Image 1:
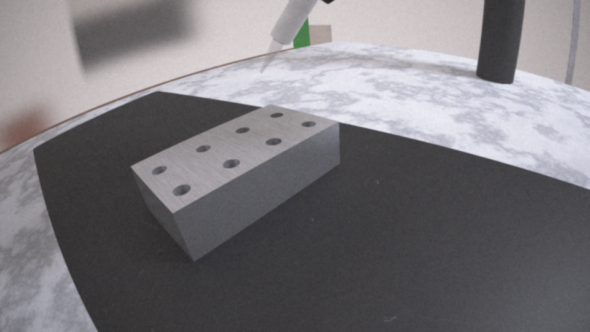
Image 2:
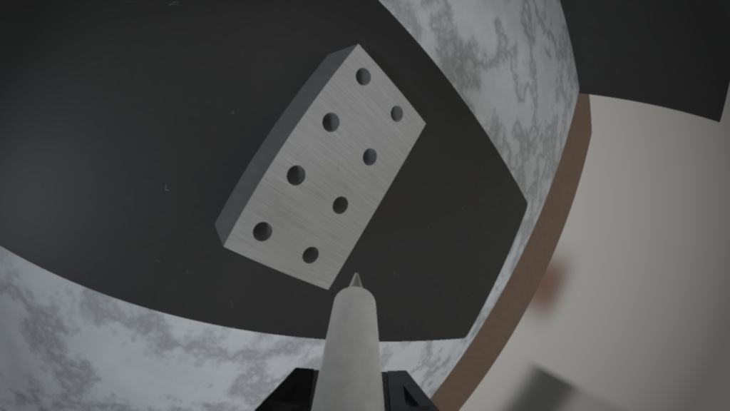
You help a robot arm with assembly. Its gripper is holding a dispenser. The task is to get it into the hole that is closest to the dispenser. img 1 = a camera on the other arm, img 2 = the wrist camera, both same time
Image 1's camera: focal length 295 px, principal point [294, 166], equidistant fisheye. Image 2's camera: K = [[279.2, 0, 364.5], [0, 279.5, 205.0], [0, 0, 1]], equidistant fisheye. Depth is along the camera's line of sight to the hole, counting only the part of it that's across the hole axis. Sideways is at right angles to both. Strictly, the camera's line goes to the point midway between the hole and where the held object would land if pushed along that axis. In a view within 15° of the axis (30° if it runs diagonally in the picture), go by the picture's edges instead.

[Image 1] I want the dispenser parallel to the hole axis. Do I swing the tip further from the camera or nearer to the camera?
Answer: Nearer

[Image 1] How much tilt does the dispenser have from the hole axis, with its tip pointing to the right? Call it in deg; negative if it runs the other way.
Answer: -32

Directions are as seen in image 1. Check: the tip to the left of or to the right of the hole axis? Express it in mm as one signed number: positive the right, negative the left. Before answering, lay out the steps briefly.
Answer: Tip at [260, 72], hole at [276, 115]
Gap along the axis ≈ 27.9 mm
Pushed straight in, it lands at [266, 117]
Its miss has a component of 10.0 px to the left
Scale that way ≈ 1.64 px/mm
Offset = 10.0 / 1.64 = 6.1 mm
Final answer: -6.1
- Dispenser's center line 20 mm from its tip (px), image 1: [276, 44]
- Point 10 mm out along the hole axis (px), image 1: [274, 99]
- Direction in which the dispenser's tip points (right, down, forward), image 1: [-0.49, 0.60, 0.63]
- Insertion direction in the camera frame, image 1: [0.09, 0.86, 0.51]
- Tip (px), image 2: [356, 274]
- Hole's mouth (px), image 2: [310, 255]
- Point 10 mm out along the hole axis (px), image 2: [321, 264]
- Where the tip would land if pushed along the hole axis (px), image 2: [321, 247]
